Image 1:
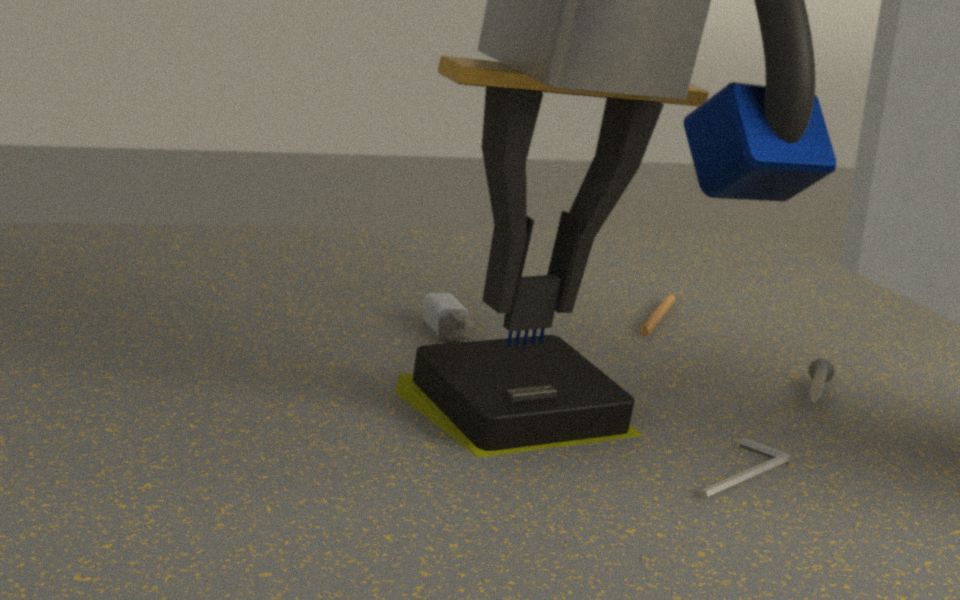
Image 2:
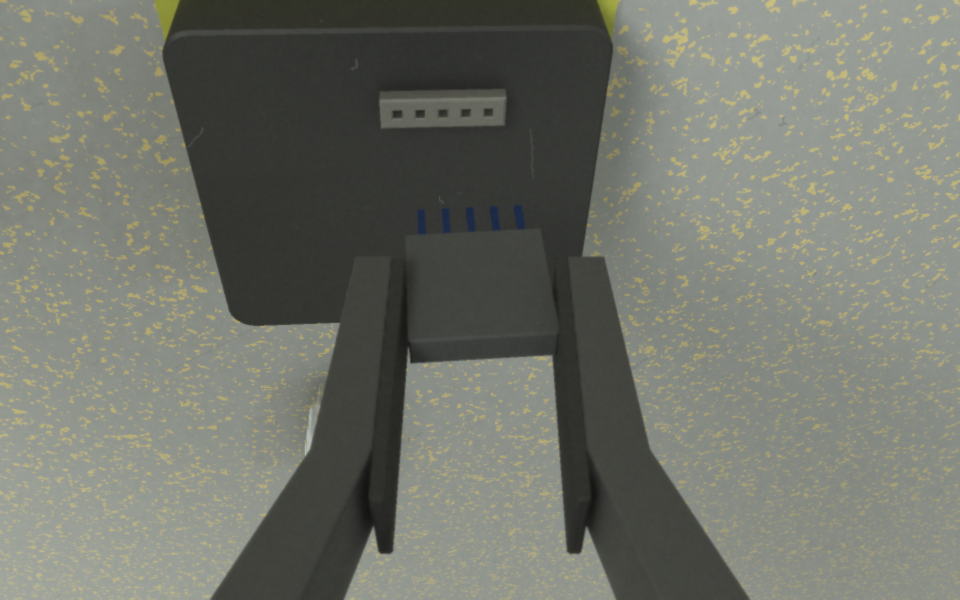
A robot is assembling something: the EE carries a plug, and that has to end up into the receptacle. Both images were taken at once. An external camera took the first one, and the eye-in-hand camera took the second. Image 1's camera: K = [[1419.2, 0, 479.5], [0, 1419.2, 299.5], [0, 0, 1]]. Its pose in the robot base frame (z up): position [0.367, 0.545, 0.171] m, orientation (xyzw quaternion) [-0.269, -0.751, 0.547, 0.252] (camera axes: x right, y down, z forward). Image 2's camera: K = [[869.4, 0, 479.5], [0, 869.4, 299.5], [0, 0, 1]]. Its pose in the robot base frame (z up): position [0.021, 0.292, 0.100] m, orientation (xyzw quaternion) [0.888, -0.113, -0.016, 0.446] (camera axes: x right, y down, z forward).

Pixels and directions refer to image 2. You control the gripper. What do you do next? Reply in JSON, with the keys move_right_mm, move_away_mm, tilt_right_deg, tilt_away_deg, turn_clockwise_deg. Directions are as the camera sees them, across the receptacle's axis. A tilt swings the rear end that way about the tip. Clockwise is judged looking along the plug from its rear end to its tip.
{"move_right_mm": -2.5, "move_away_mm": -5.7, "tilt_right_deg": 0, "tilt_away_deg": 0, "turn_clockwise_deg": 2}
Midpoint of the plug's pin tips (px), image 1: (524,344)
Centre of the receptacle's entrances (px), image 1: (532,389)
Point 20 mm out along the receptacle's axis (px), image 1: (540,340)
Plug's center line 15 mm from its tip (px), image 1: (530,307)
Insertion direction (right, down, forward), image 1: [-0.14, 0.92, 0.37]
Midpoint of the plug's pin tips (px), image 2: (469,210)
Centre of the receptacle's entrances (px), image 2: (443,114)
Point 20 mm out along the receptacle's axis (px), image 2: (450,197)
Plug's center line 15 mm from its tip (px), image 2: (477,283)
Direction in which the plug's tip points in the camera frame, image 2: [-0.08, -0.72, 0.69]
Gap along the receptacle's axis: 16 mm
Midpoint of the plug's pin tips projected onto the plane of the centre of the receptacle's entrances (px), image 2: (462,143)
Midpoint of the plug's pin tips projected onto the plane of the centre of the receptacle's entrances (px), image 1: (517,384)
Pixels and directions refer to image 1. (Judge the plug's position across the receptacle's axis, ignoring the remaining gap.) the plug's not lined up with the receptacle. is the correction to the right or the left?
to the right
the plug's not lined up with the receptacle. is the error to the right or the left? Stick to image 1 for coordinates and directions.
to the left
